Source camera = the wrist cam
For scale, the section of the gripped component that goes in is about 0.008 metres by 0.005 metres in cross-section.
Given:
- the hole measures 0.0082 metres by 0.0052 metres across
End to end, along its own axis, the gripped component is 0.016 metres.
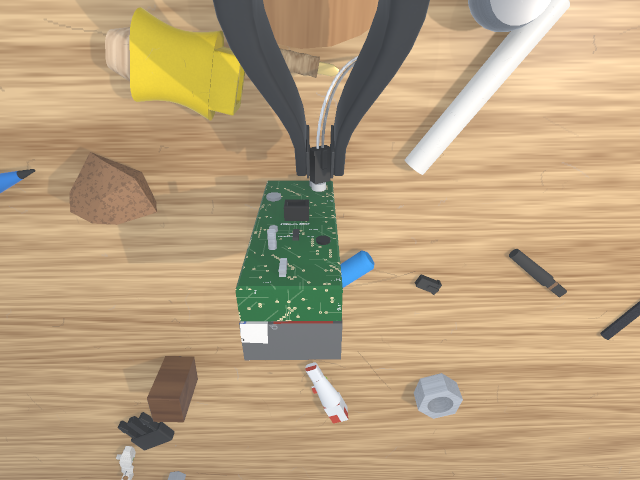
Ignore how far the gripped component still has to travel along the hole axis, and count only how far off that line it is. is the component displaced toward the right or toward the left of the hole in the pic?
toward the right
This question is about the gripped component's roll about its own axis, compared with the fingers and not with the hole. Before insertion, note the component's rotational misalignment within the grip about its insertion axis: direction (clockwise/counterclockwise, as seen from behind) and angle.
Counterclockwise, 30°
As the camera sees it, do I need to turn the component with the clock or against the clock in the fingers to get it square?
with
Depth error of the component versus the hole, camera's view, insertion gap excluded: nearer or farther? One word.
farther
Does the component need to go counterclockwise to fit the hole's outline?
No
